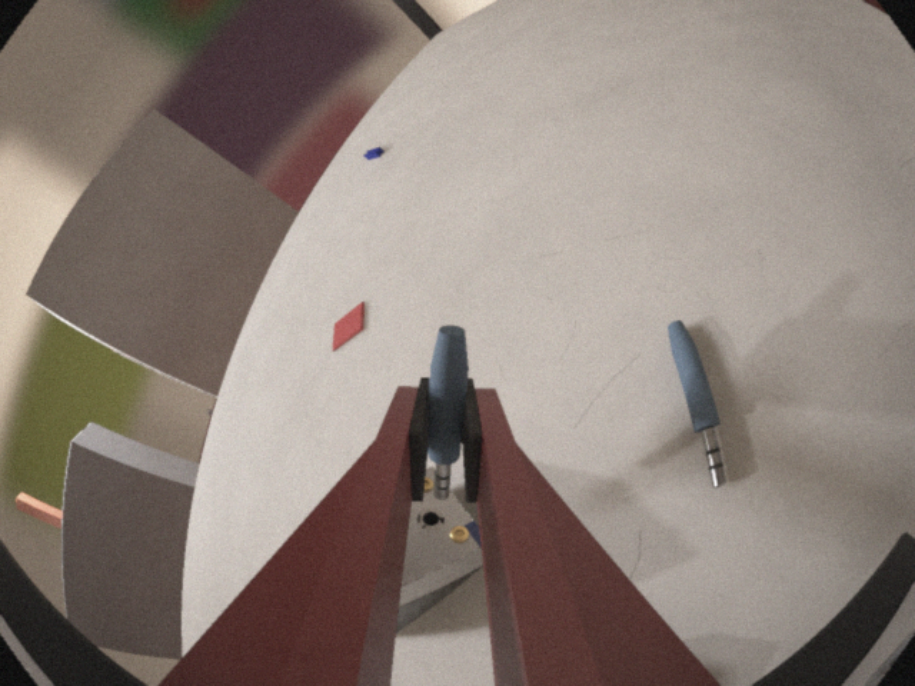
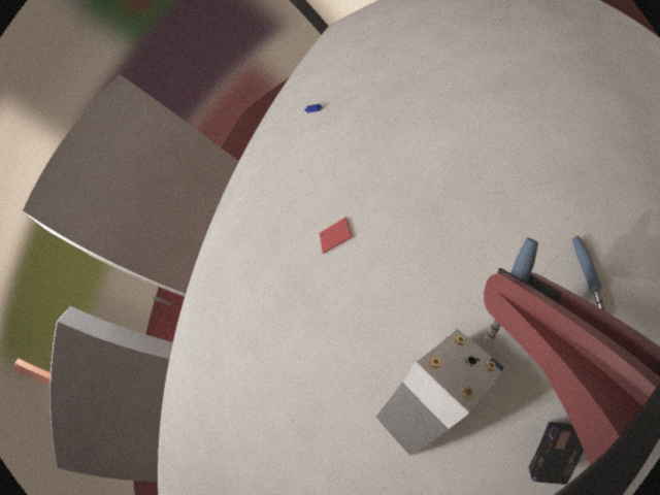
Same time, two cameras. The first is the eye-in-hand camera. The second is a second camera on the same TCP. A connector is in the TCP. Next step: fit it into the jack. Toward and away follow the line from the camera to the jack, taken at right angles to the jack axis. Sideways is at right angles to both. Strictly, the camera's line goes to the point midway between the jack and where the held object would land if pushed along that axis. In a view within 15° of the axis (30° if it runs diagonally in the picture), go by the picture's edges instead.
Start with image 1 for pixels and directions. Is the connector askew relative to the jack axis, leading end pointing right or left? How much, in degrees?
left, 1°

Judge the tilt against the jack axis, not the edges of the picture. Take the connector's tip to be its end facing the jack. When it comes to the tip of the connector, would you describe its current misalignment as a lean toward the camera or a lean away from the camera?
Toward

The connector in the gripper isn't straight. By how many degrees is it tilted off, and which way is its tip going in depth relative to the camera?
7°, tip toward the camera

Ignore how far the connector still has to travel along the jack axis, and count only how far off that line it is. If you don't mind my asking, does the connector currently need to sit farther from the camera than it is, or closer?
closer
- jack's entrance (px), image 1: [430, 518]
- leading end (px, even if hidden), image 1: [441, 496]
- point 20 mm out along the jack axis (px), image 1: [430, 473]
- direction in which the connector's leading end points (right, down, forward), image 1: [-0.07, 0.91, 0.41]
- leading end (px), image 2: [486, 342]
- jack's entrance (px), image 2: [472, 360]
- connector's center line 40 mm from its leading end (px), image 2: [530, 245]
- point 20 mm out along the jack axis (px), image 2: [496, 327]
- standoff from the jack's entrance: 9.3 mm
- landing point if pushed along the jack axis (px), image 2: [475, 357]
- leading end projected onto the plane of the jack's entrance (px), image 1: [440, 514]

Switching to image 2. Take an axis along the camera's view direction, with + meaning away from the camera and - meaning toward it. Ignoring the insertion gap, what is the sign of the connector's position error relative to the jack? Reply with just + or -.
+

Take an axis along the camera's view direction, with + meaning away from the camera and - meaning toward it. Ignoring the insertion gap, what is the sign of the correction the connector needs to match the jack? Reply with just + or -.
-
